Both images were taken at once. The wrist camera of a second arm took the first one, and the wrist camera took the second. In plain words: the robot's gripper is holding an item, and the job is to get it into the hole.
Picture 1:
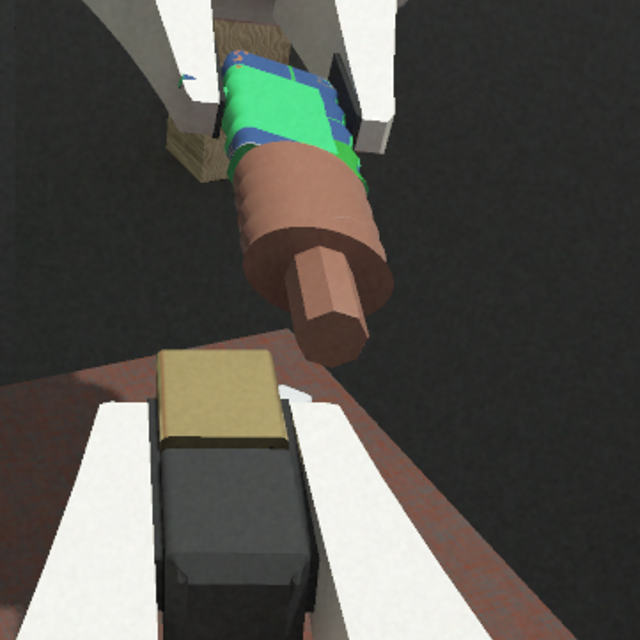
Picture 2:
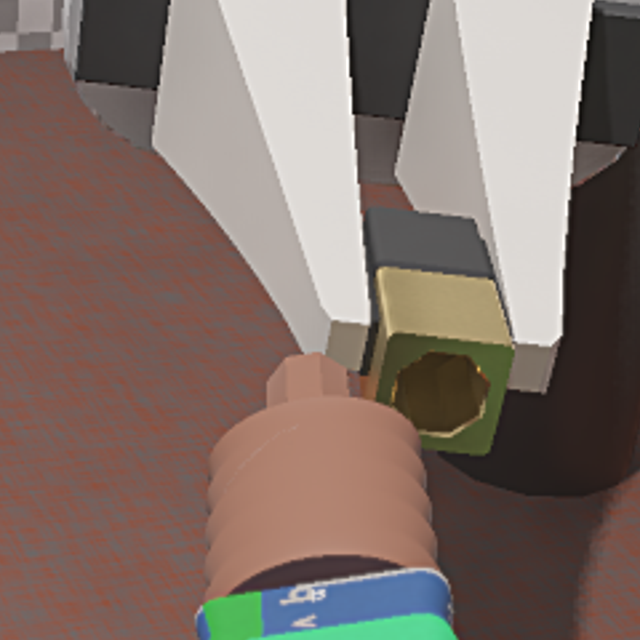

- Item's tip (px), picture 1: (332, 339)
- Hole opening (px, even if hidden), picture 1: (212, 397)
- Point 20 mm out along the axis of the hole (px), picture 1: (202, 306)
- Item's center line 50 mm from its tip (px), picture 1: (292, 156)
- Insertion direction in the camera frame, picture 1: [-0.05, 0.51, -0.86]
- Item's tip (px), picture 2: (309, 388)
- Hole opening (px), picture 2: (439, 394)
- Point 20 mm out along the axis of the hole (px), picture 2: (461, 492)
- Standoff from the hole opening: 8 mm
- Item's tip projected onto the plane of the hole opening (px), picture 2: (305, 353)
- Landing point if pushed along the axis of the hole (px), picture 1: (342, 376)

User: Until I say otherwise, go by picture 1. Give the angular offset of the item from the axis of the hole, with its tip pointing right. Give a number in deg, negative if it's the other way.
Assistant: -1.3

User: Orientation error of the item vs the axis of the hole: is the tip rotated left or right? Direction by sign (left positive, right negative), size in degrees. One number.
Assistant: 1.3

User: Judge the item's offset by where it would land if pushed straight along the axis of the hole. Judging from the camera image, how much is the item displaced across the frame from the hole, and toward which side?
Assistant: 15 mm toward the right

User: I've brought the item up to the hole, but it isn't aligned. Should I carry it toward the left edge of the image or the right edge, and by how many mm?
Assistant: The left edge, 15 mm

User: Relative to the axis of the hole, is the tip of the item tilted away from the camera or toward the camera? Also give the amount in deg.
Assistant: Away, 0.4°

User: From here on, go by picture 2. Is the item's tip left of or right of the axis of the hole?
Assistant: Left

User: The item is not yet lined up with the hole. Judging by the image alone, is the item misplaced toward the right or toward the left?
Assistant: Toward the left
